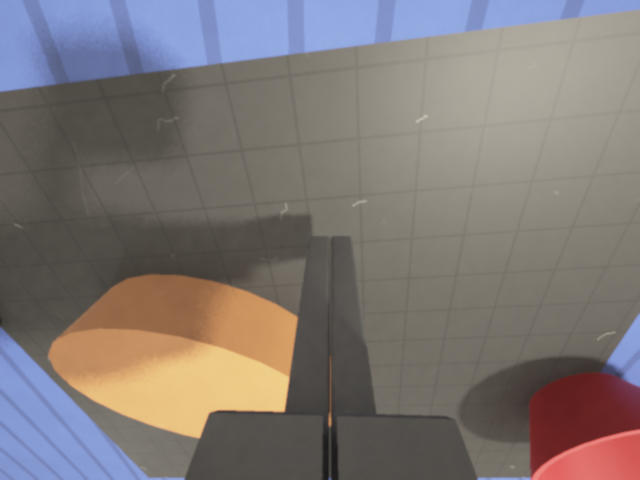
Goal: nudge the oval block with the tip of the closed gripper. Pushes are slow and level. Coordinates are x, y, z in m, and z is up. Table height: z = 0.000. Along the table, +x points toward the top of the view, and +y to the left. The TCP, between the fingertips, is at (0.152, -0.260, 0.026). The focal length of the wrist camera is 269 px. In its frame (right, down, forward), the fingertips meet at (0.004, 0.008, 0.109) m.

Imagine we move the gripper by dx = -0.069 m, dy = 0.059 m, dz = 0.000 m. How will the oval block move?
It slides along with almost no turn.

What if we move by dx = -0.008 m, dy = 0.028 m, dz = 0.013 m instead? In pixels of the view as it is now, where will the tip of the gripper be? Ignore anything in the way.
(255, 293)
